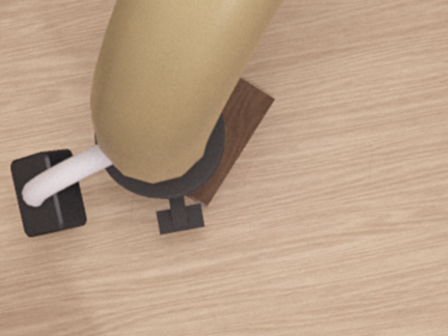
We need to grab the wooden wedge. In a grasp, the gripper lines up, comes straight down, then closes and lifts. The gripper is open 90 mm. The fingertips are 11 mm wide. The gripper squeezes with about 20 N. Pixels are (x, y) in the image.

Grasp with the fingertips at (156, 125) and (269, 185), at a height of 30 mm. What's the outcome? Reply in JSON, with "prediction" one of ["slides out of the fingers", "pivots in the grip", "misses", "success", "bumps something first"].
{"prediction": "misses"}
